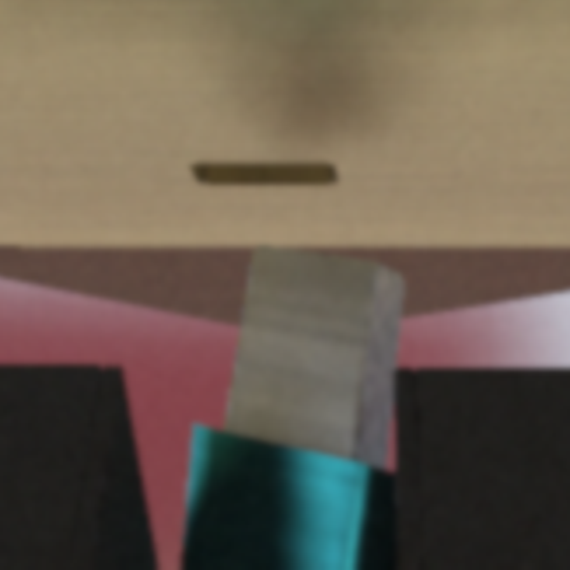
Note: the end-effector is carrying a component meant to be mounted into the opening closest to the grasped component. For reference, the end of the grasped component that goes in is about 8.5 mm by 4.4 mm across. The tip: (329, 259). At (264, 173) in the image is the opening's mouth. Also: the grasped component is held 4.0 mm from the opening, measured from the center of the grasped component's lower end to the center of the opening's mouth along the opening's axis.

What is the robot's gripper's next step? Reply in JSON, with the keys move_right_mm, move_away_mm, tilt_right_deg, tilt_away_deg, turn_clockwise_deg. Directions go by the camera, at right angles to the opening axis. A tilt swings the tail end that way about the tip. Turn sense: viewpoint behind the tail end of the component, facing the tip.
{"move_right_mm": -4.0, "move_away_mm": -0.7, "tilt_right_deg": 9, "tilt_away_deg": -5, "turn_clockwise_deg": 23}
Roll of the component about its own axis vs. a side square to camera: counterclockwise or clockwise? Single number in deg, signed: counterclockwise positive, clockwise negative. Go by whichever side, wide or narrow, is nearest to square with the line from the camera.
+28
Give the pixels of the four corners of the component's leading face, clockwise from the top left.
(254, 243), (374, 261), (404, 276), (287, 257)
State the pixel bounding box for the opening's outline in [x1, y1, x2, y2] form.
[187, 162, 339, 184]
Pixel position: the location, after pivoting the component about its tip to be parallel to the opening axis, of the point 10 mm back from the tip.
(327, 493)
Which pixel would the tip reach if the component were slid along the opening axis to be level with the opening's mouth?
(329, 178)
